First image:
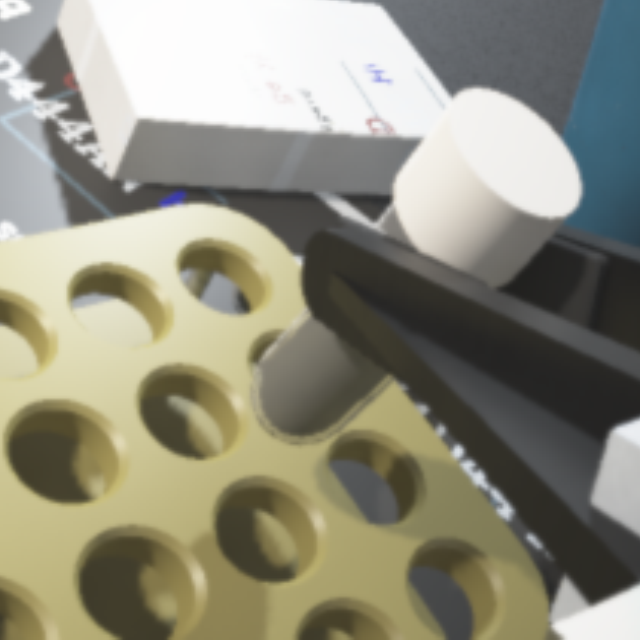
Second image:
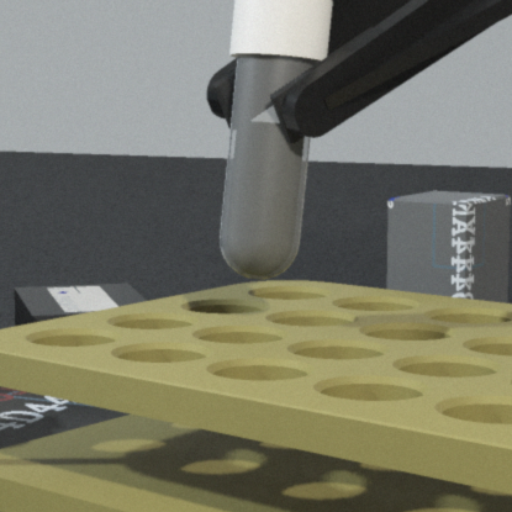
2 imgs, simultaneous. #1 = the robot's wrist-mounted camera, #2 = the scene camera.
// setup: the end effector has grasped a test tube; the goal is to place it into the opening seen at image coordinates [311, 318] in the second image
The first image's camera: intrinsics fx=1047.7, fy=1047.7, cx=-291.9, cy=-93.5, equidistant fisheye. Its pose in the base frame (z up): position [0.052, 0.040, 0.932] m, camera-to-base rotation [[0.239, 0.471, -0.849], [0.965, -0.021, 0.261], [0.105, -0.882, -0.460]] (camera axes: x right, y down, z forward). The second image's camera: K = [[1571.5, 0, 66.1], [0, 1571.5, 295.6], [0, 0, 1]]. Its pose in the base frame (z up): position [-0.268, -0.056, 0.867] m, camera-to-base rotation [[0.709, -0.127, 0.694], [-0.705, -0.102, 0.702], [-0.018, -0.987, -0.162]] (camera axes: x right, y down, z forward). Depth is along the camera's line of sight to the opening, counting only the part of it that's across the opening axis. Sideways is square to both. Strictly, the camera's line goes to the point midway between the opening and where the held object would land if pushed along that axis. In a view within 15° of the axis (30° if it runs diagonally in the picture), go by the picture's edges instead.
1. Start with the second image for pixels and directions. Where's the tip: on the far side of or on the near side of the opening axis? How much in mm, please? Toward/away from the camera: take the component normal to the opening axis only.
near side, 8.0 mm
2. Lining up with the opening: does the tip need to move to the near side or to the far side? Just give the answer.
far side
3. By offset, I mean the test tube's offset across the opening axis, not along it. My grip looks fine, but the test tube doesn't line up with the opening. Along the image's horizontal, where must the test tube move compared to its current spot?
To the right of it.
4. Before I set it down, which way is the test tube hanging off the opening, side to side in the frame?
Left
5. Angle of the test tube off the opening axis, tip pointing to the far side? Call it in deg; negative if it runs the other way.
-6
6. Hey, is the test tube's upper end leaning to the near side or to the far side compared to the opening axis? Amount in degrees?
far side, 6°
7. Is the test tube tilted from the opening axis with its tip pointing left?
yes
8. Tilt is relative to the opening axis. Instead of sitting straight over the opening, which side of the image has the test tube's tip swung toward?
Left
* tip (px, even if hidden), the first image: [277, 416]
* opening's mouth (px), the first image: [271, 529]
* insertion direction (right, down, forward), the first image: [-0.11, 0.88, 0.46]
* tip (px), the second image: [255, 278]
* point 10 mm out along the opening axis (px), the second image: [312, 273]
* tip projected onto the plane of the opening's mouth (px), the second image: [255, 324]
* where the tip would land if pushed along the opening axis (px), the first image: [249, 453]
